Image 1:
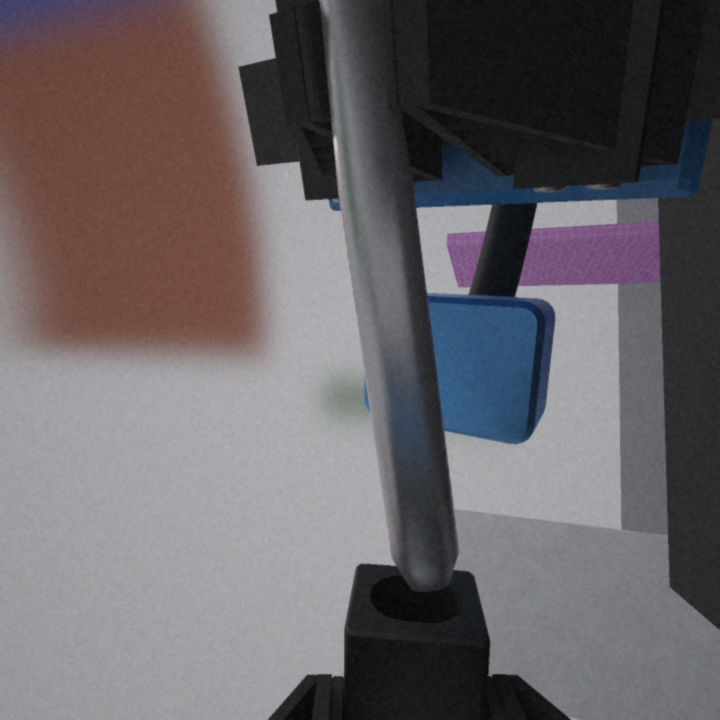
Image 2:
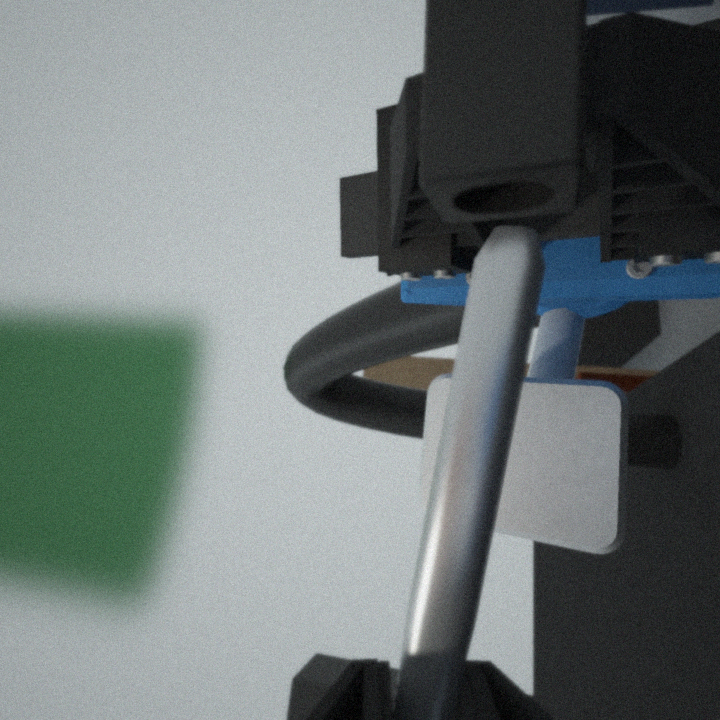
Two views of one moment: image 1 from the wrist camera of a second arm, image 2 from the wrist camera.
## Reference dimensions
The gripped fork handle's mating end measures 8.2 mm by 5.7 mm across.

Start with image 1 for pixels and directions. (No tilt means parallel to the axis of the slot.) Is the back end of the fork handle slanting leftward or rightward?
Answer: It slants leftward.
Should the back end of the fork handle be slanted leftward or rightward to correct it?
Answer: It should be slanted rightward.
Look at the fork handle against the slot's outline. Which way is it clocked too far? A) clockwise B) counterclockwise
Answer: B
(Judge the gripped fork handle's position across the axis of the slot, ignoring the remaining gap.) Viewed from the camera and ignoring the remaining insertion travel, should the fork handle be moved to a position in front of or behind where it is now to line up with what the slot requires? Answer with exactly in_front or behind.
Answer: behind
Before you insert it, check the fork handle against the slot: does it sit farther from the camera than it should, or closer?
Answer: Closer
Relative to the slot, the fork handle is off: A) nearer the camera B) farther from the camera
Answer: A
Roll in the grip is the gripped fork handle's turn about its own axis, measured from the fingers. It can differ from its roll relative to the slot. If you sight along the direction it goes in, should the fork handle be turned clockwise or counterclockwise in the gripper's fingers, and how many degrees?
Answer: Clockwise, 27 degrees
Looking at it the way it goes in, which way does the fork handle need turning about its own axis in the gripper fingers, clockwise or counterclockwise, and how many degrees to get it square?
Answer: 27° clockwise
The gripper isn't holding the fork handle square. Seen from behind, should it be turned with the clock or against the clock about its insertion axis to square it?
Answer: It should be turned with the clock.
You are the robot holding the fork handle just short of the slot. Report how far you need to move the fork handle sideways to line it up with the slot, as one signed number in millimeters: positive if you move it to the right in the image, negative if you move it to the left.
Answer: -1.6 mm
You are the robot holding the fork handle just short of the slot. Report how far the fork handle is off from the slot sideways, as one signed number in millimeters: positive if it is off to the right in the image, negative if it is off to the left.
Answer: +1.6 mm
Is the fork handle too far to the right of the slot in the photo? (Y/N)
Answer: Y
